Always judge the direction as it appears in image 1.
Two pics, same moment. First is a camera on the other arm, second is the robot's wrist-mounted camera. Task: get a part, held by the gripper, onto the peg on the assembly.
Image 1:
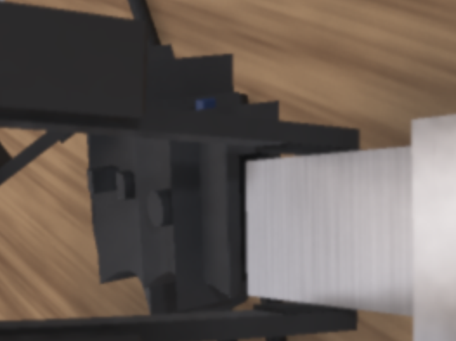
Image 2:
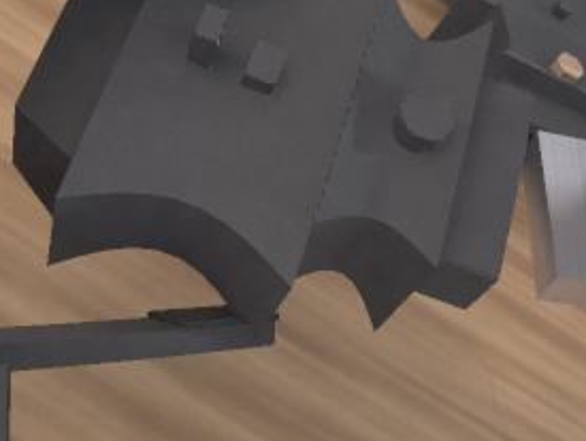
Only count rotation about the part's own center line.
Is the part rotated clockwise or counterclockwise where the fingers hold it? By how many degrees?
clockwise, 30°
